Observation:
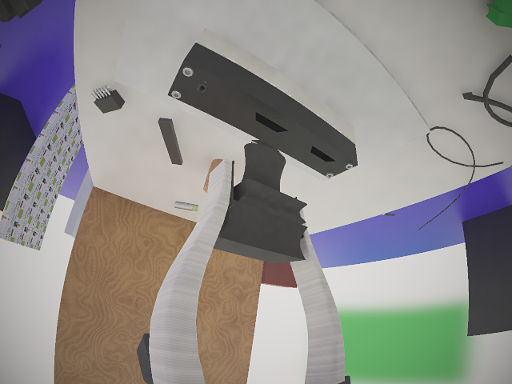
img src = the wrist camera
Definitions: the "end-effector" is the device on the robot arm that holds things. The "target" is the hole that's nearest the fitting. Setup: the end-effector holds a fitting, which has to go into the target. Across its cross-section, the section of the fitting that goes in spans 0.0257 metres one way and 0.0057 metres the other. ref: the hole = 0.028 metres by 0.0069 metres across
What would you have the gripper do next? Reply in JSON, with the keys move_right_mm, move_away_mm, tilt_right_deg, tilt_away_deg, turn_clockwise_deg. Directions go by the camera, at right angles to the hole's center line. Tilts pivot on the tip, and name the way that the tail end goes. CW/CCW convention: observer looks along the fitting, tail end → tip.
{"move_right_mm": -0.2, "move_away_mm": -0.1, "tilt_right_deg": 0, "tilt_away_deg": 0, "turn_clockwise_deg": 0}
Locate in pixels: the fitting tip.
(267, 145)
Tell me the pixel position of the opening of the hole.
(269, 124)
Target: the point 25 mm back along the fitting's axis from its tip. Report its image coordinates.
(262, 178)
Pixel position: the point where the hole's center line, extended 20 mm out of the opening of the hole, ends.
(266, 146)
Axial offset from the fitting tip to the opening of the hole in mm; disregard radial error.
18.4 mm
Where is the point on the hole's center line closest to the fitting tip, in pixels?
(266, 144)
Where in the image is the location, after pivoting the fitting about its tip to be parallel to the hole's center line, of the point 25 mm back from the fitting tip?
(262, 178)
